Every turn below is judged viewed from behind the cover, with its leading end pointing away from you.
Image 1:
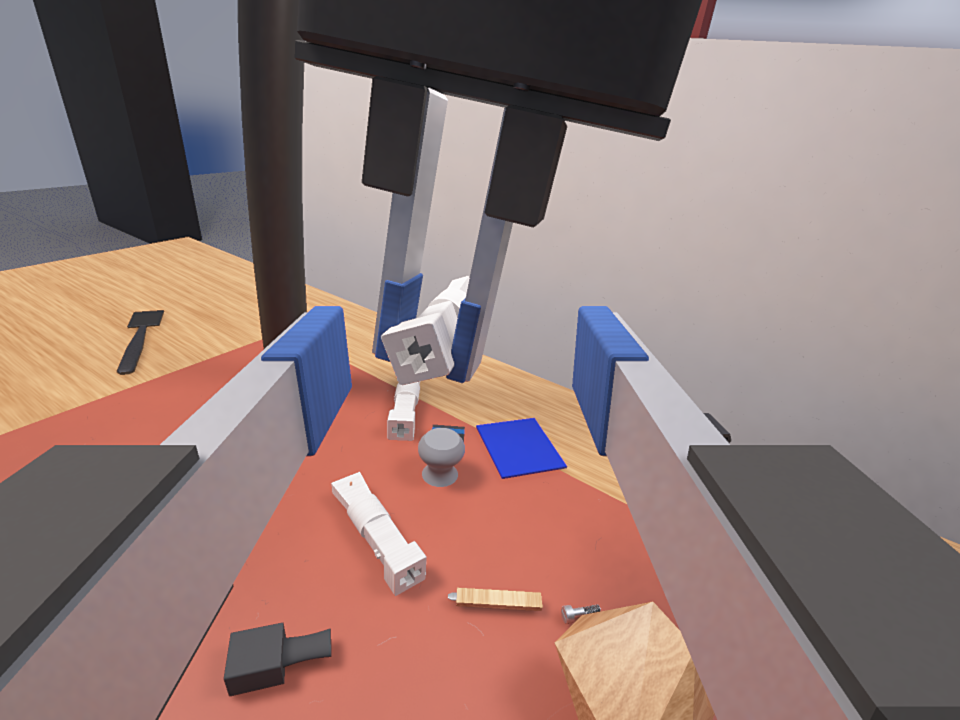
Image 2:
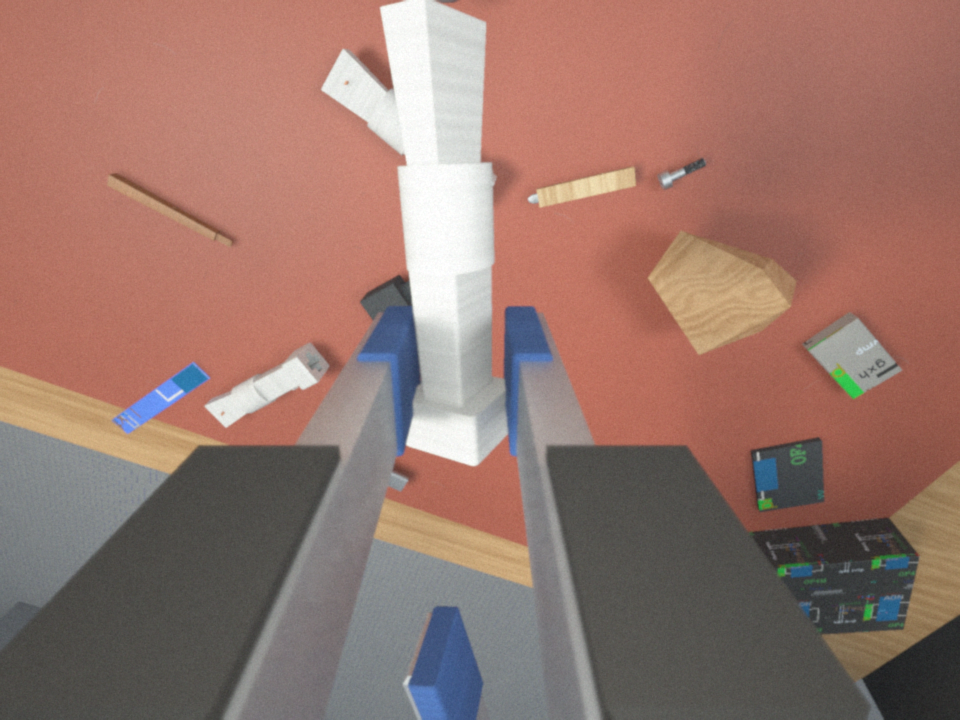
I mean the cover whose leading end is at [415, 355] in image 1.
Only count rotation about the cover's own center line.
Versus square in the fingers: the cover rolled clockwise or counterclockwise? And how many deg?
30 degrees clockwise
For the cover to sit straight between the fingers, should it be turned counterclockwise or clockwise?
Counterclockwise
